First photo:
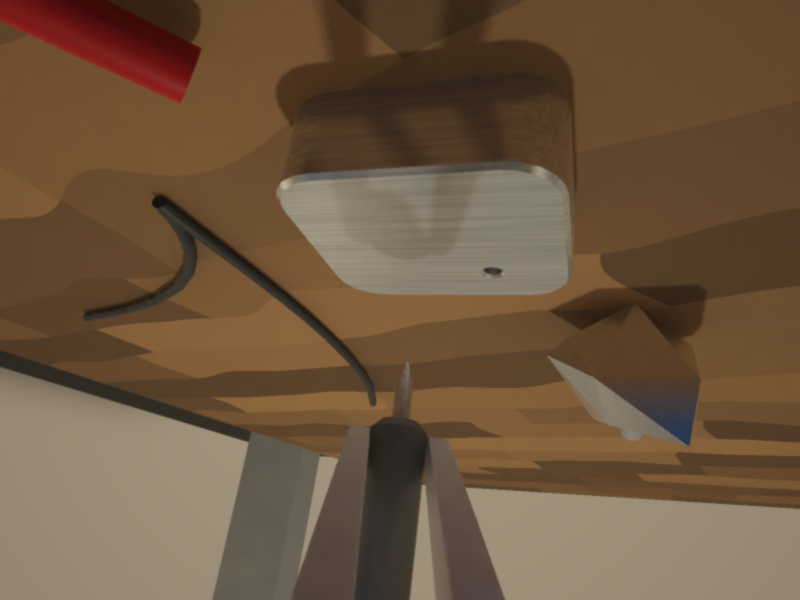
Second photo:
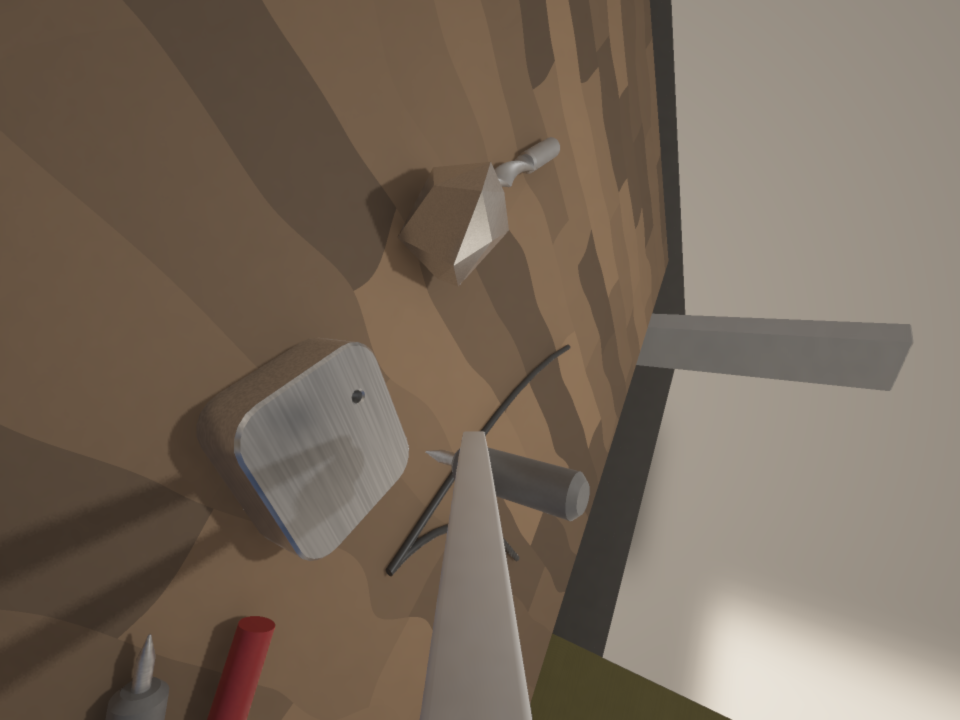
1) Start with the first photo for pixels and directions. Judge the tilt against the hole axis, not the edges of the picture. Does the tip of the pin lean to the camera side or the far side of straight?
It leans to the far side, by 2°.

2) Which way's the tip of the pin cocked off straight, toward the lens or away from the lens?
Away

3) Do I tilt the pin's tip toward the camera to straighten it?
Yes.

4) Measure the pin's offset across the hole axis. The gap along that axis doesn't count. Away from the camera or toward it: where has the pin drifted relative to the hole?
Away from it

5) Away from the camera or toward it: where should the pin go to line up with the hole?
Toward it

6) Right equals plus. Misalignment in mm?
-17 mm
